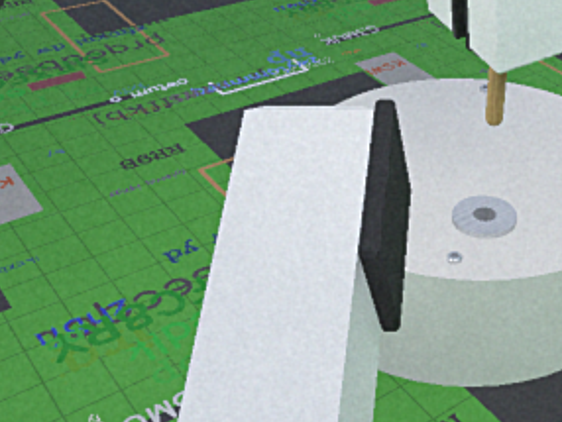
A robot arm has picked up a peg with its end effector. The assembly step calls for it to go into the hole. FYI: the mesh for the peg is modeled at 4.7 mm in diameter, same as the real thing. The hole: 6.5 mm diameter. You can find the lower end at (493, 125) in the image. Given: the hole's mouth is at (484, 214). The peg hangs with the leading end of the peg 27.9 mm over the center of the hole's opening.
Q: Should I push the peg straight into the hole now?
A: Yes. It's lined up and straight, so push it straight in.
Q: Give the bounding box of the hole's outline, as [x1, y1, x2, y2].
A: [472, 207, 496, 221]
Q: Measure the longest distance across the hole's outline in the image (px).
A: 24 px
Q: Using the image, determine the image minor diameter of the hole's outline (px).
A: 14 px
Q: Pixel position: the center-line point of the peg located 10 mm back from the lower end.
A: (496, 91)
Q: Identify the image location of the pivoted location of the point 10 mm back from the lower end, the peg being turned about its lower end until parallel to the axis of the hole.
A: (496, 91)
